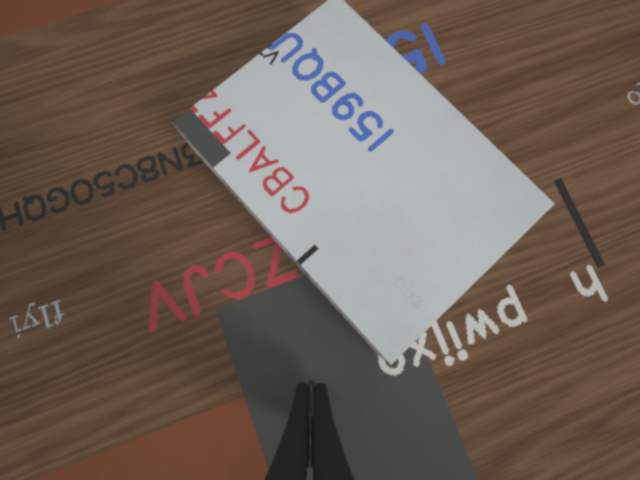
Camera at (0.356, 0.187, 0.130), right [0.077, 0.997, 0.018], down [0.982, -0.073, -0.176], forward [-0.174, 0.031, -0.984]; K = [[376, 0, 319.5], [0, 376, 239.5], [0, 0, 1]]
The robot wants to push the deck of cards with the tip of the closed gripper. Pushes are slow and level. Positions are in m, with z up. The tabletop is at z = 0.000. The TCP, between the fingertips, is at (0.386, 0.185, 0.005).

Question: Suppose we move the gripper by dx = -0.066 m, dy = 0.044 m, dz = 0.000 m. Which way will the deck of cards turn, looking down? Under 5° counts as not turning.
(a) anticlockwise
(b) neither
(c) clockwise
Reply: a

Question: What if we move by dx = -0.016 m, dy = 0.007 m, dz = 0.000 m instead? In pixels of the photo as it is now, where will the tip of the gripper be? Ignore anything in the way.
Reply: (328, 349)

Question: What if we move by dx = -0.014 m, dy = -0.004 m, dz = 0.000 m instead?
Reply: (296, 359)
